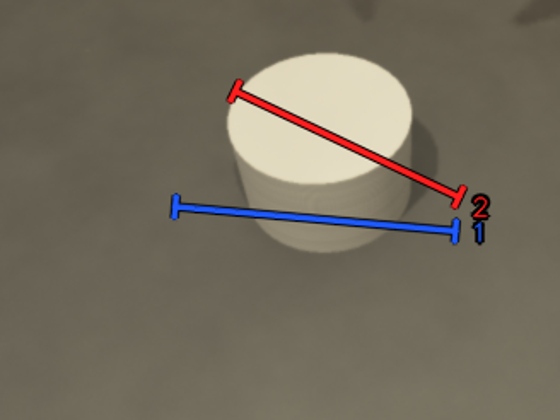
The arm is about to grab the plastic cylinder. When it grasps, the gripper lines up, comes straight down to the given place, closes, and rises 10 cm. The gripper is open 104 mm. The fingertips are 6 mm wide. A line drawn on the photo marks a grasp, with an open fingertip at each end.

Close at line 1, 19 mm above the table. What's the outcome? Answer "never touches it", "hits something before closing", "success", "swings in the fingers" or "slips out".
slips out
